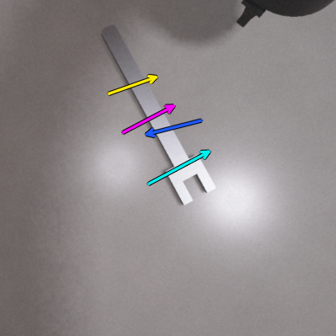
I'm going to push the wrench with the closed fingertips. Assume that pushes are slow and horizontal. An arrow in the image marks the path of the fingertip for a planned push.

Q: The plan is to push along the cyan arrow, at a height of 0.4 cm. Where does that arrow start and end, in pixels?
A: From (148, 183) to (208, 151)

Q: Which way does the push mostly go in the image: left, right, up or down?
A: right

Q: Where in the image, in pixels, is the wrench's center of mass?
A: (156, 118)

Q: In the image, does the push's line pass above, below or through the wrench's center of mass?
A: Below it

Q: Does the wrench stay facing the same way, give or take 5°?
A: No
